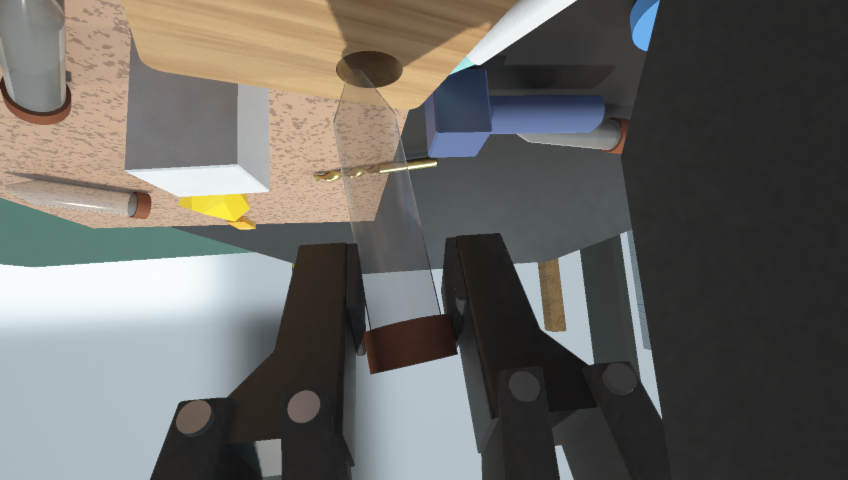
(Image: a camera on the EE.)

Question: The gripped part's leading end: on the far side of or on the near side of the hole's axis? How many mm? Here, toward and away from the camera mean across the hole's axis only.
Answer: 0.6 mm to the far side
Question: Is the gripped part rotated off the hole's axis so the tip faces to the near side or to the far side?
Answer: far side
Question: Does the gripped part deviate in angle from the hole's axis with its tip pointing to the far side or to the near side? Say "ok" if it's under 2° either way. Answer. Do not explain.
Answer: far side
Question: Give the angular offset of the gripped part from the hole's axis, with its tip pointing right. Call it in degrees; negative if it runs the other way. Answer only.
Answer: -8
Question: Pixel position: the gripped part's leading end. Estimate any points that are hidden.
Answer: [355, 74]
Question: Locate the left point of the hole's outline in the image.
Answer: [335, 70]
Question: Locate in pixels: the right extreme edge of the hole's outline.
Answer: [402, 71]
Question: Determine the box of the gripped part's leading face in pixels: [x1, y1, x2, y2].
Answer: [347, 68, 362, 79]
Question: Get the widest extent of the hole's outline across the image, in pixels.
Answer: 67
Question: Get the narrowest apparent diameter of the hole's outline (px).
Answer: 37
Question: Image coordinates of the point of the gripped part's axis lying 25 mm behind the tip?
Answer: [373, 163]
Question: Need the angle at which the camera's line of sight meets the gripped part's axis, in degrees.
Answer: 52
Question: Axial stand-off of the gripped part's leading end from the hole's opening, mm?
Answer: 0.5 mm
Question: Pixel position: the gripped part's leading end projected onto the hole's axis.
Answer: [369, 72]
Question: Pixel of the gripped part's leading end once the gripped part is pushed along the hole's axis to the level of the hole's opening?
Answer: [354, 72]
